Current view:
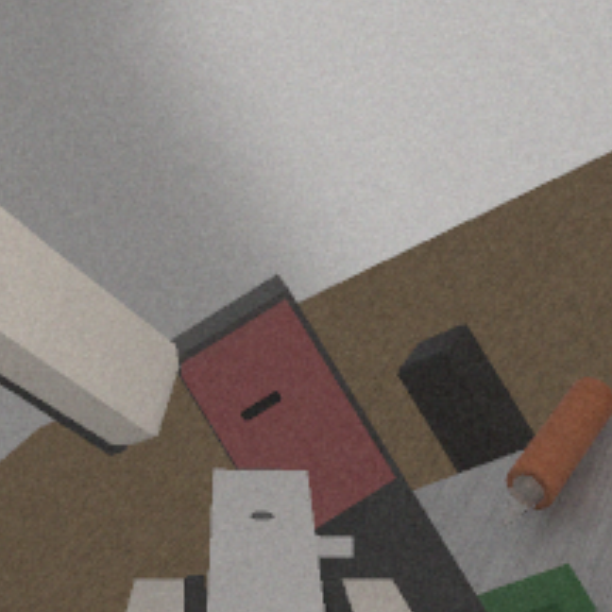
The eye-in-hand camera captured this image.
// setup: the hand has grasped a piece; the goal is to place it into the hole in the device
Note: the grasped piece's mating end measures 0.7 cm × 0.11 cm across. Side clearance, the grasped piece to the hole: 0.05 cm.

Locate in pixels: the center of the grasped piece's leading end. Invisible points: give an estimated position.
[259, 472]

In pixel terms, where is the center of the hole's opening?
[261, 406]

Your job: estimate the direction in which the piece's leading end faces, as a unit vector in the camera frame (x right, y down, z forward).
[0.04, 0.06, 1.00]

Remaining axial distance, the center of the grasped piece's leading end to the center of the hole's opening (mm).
Unclear from nearly end-on: roughly 34 to 60 mm. A look from the side would settle it.

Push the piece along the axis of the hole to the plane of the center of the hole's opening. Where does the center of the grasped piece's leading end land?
[245, 415]

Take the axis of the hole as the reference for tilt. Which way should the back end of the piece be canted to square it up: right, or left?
It should be canted right.

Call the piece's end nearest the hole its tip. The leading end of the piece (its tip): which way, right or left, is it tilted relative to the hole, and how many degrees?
Right, 3°

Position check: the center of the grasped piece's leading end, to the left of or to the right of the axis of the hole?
Left

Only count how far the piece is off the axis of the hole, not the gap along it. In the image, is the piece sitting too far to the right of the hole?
No

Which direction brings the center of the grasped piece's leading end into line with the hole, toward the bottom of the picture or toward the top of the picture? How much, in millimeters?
1.7 mm up

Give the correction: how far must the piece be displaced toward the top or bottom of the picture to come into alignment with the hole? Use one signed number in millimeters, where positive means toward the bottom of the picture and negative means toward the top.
-1.7 mm

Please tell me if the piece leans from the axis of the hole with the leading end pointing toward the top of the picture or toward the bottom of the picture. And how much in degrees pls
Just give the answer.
2 deg down

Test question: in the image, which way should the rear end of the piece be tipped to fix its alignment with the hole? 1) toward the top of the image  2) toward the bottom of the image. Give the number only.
2

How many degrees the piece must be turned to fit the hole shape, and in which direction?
32° counterclockwise
